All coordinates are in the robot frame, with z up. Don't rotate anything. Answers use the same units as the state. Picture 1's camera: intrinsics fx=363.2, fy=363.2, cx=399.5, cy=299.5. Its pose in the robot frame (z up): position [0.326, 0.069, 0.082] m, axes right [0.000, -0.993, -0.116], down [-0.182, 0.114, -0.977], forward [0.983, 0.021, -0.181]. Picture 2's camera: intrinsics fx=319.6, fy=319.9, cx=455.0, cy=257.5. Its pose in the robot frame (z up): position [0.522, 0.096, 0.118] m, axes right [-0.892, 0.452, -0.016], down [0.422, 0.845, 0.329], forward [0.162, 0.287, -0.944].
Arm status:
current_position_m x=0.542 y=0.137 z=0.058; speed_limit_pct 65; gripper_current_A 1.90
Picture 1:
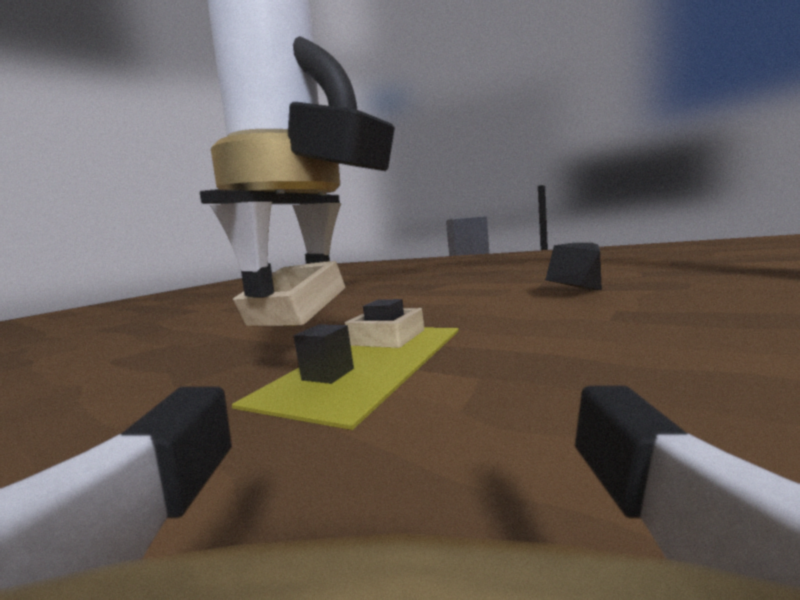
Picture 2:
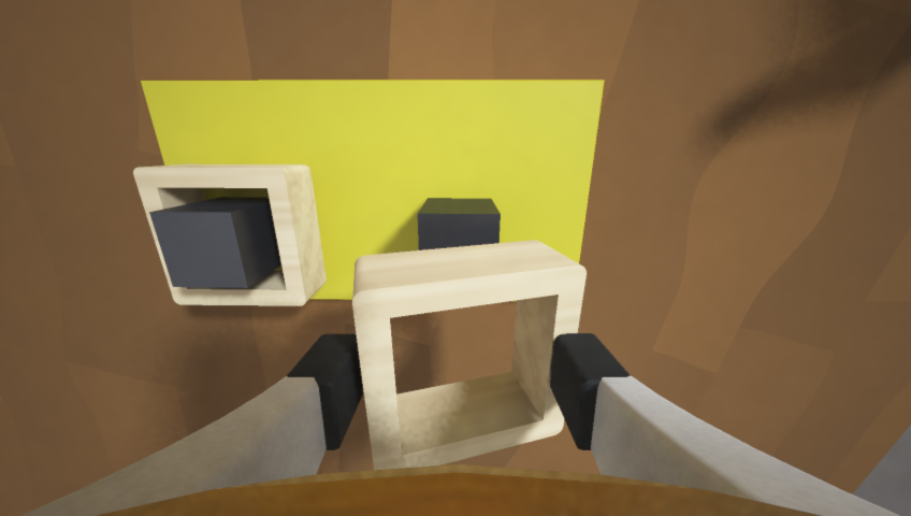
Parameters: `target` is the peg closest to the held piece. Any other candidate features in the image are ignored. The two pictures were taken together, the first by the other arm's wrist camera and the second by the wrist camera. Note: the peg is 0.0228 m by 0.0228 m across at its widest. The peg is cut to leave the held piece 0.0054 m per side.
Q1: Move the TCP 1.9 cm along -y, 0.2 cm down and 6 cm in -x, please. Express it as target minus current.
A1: x=-0.060 y=-0.019 z=-0.002
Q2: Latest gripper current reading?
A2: 1.90 A
